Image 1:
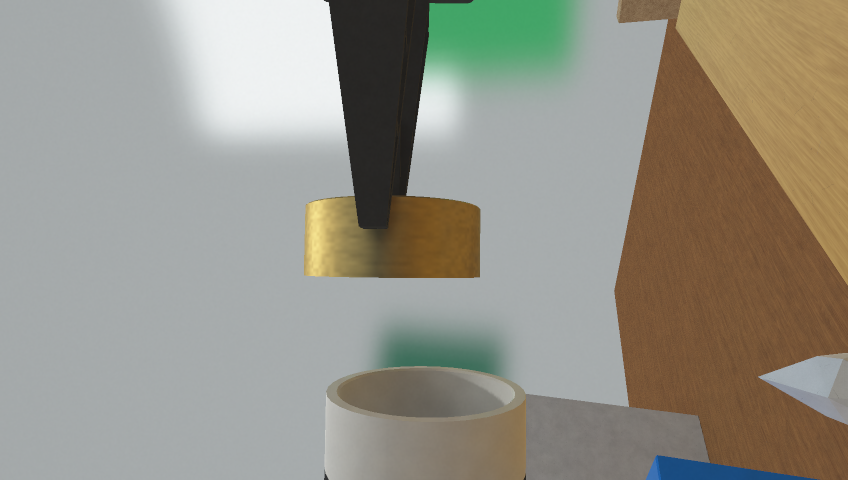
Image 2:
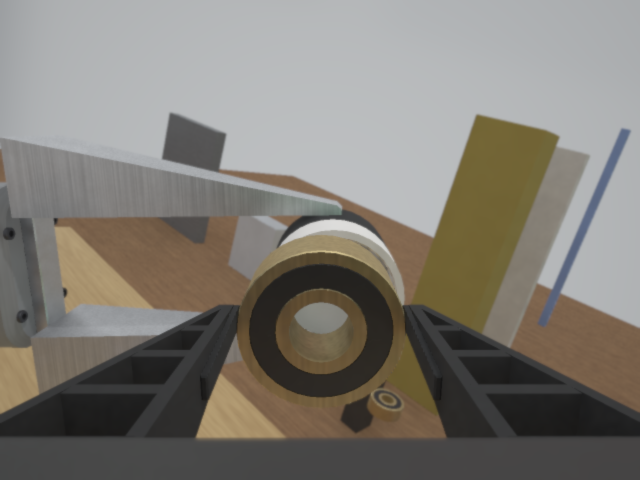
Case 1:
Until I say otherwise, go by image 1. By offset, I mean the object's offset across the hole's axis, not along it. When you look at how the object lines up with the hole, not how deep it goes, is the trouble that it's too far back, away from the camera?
No
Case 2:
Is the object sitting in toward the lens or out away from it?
in
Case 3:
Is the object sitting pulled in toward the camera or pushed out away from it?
Pulled in toward the camera, 4 mm.
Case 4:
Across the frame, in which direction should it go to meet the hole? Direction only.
right
